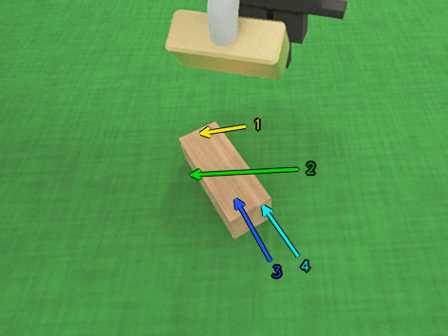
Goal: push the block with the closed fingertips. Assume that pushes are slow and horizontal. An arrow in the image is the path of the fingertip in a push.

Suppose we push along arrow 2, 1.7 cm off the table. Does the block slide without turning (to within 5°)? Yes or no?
No
